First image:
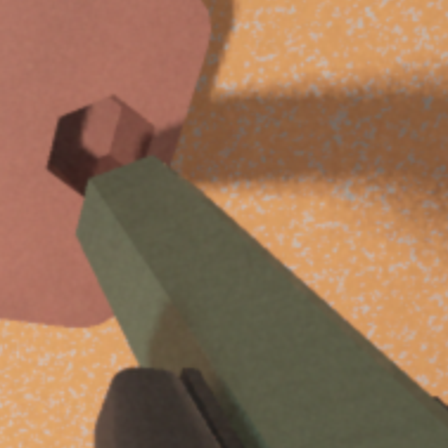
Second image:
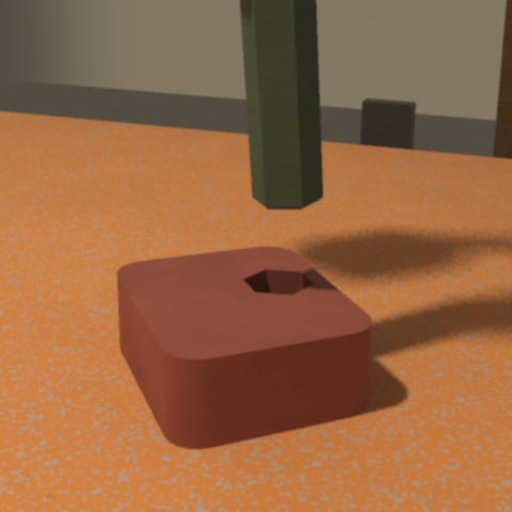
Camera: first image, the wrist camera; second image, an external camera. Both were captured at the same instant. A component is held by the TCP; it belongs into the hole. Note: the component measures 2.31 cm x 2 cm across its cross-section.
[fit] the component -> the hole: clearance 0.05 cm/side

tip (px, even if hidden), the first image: (134, 211)
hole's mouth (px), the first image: (99, 148)
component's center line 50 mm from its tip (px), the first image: (215, 317)
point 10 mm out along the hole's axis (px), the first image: (111, 158)
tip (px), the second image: (287, 200)
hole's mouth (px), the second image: (278, 281)
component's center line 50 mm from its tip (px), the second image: (280, 44)
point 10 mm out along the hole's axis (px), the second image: (279, 253)
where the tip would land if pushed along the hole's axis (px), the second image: (286, 287)
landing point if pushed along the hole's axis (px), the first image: (94, 173)
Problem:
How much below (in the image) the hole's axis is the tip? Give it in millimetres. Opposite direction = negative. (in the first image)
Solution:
5.8
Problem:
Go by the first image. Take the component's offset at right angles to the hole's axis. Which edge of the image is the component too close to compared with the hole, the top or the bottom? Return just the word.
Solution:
bottom
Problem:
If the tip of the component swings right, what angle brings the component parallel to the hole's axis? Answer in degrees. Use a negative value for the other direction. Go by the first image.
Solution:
-4
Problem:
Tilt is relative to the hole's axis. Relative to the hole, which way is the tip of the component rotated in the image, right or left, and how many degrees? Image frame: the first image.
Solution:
Right, 4 degrees
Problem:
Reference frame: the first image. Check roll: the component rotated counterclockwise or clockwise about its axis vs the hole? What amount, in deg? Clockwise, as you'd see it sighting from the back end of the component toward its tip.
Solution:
counterclockwise, 1°
